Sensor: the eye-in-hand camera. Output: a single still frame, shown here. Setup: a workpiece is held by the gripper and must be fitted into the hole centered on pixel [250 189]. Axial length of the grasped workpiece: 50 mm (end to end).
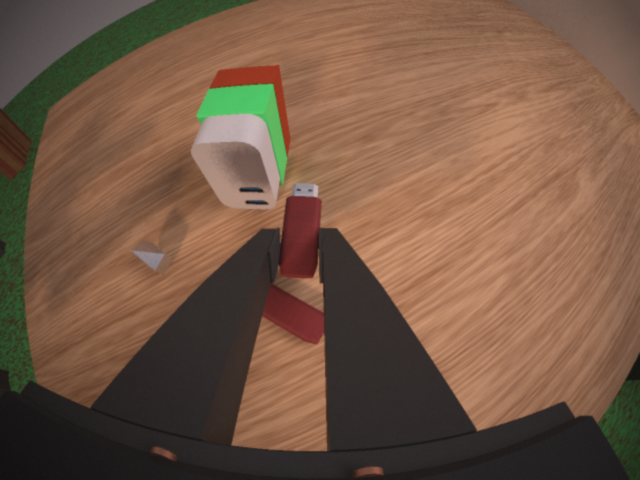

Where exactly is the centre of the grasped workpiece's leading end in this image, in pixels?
(305, 185)
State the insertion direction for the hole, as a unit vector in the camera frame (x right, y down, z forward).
[0.07, -0.93, 0.37]
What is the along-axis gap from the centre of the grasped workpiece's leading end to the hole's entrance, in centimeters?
0.02
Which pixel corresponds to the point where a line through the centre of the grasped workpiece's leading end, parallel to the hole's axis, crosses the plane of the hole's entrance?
(305, 185)
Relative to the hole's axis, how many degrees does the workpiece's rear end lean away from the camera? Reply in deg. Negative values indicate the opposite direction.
1
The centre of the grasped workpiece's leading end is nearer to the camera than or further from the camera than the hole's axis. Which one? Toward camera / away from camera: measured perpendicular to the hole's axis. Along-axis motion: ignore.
Nearer
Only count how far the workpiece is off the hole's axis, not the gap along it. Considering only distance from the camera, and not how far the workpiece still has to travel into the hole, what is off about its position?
It is too close to the camera
